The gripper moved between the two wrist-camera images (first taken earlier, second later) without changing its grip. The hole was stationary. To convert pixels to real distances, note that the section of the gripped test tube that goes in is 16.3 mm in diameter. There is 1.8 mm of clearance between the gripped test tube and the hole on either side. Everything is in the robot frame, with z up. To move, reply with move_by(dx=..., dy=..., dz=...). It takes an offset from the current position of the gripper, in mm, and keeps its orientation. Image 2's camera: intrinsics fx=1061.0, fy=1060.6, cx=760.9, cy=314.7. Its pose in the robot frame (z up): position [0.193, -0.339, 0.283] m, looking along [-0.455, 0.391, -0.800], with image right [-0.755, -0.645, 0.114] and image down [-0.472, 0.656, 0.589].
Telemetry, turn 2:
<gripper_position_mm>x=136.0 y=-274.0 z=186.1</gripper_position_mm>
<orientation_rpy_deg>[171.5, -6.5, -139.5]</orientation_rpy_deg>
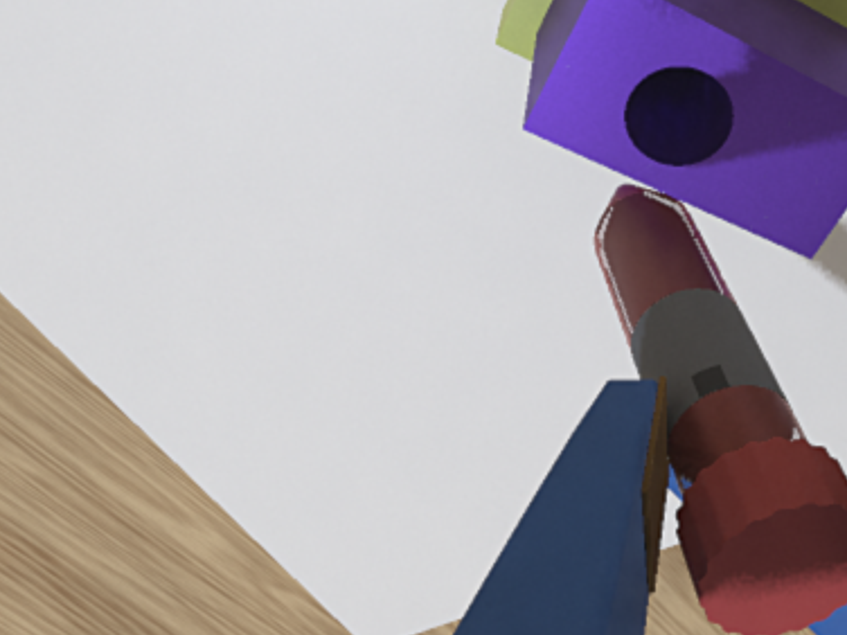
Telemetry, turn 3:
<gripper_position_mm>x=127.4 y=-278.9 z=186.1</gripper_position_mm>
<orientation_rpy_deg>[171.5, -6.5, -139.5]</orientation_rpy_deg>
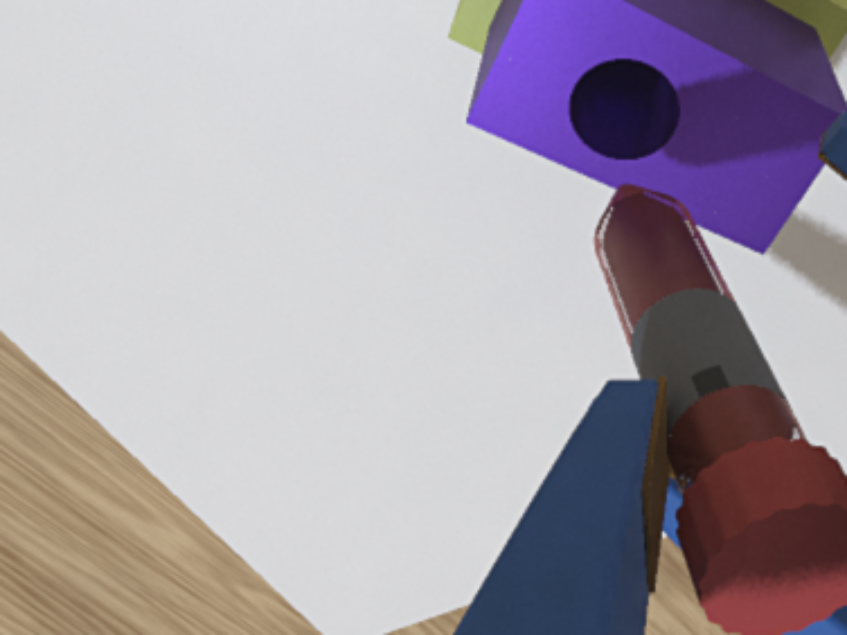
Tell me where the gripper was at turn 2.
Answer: x=136.0 y=-274.0 z=186.1
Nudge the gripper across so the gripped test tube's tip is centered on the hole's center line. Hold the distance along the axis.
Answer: move_by(dx=3.9, dy=-5.3, dz=0.0)
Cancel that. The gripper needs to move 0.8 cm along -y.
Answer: move_by(dx=0.0, dy=-8.0, dz=0.0)
